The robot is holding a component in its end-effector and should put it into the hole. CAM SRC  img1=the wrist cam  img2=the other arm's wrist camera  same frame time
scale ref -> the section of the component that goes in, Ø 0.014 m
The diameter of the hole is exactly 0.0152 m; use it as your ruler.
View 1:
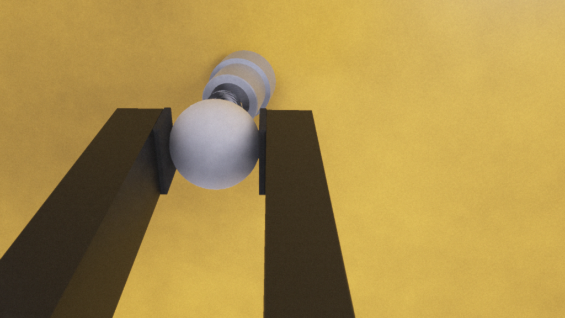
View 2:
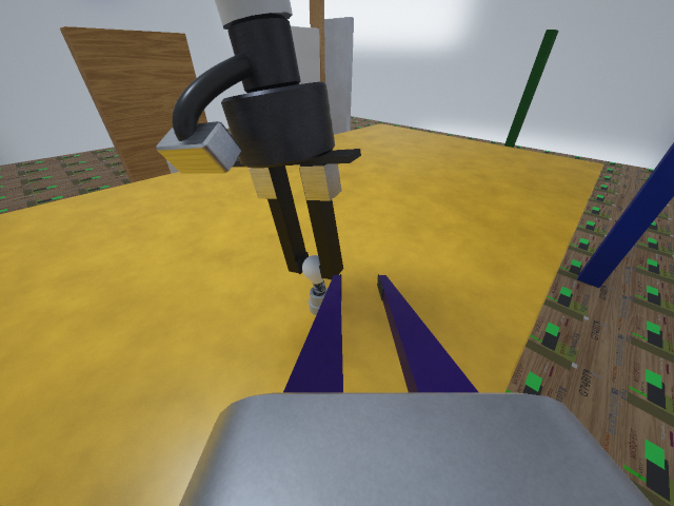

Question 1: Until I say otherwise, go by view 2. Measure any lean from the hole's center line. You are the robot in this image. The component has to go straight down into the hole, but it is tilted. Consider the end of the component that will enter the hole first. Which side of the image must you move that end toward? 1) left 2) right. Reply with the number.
1
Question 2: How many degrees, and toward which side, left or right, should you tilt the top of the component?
9 degrees, right
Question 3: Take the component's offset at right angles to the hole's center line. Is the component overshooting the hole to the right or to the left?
right
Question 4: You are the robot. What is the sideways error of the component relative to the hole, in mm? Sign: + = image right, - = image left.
+1.5 mm
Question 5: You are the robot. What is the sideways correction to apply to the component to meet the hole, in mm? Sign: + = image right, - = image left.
-1.5 mm
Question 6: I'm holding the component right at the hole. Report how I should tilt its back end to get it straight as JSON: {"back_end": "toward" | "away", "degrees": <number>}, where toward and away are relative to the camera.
{"back_end": "toward", "degrees": 6}
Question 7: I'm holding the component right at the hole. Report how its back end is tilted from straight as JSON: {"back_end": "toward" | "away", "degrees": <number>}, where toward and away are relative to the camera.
{"back_end": "away", "degrees": 6}
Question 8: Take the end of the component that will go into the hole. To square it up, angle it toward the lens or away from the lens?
Away from the lens
